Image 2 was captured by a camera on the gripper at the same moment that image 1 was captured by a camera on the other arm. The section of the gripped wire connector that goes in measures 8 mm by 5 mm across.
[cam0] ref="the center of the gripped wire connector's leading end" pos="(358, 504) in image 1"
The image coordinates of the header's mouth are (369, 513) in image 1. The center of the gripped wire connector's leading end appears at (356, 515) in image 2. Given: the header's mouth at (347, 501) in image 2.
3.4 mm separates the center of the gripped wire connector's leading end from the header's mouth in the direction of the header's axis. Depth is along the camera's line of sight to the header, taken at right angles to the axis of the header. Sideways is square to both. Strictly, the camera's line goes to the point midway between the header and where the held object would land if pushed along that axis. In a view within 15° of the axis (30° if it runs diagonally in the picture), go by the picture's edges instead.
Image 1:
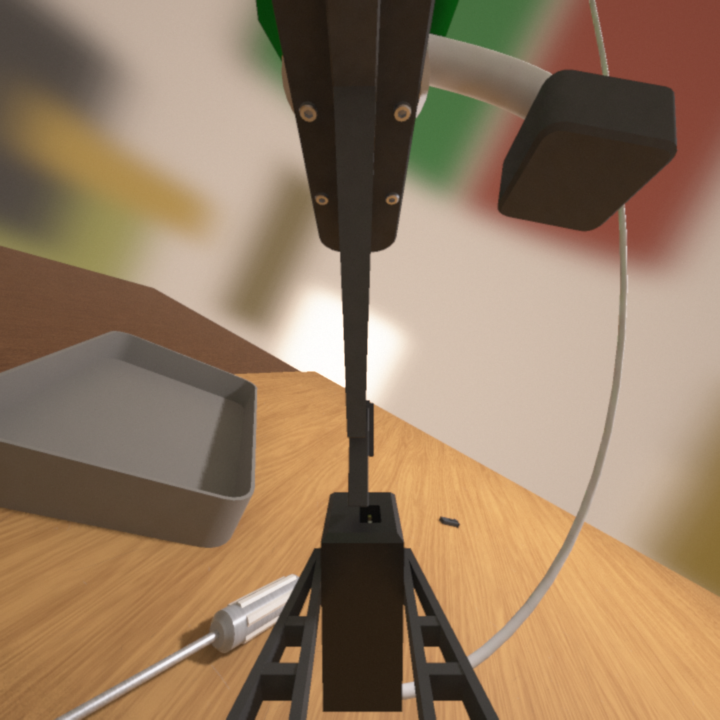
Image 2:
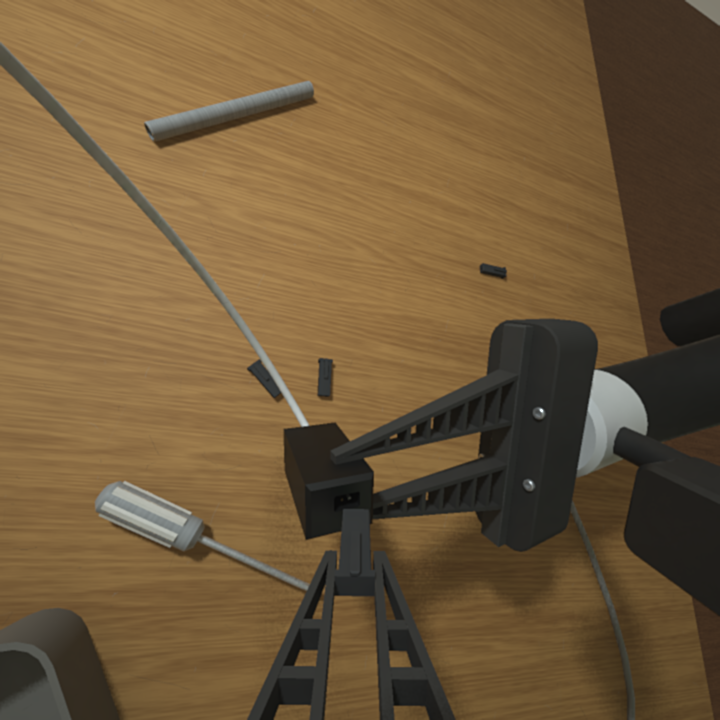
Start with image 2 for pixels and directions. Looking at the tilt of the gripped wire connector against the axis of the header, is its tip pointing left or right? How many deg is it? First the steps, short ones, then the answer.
Tip at (356, 515)
20 mm back along its center line: (355, 567)
If it were straight, that would be at (383, 564)
The difference has a component of 26.3 px left
At about 4.13 px/mm, that's 26.3 / 4.13 = 6.4 mm
Its back end leans asin(6.4 / 20) = 19° that way, so its tip points right
Answer: right, 19°
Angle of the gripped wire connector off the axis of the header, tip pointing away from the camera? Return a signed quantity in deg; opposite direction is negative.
10
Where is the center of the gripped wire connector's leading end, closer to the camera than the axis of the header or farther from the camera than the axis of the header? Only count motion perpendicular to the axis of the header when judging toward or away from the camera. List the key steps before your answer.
Image 2: tip at (356, 515), header at (347, 501)
Image 1: tip at (358, 504), header at (369, 513)
Let g be the gap along the axis, d the offset away from image 2's camera, and s the offset to the right in image 2
s ≈ 0.3 mm
In image 2 it looks 4.8 mm out along the axis: 0.63 g + 0.78 d = 4.8
In image 1 it looks 2.1 mm out along the axis: 0.87 g - 0.23 d - 0.45 s = 2.1
Solving: g = 3.5 mm, d = 3.4 mm
Answer: farther
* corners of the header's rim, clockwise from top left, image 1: (359, 504), (379, 504), (381, 523), (359, 523)
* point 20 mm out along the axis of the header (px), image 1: (370, 437)
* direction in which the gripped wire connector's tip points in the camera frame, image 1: [-0.01, 0.97, -0.26]
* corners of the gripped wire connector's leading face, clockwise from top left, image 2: (343, 508), (369, 508), (368, 523), (342, 522)
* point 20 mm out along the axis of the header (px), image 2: (371, 546)
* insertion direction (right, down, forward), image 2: [-0.36, -0.21, 0.91]
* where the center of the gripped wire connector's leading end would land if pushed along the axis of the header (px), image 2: (352, 509)
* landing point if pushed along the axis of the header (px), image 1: (358, 517)
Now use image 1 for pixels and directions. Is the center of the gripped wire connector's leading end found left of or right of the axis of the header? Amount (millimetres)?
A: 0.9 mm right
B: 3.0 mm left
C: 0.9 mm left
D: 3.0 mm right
B
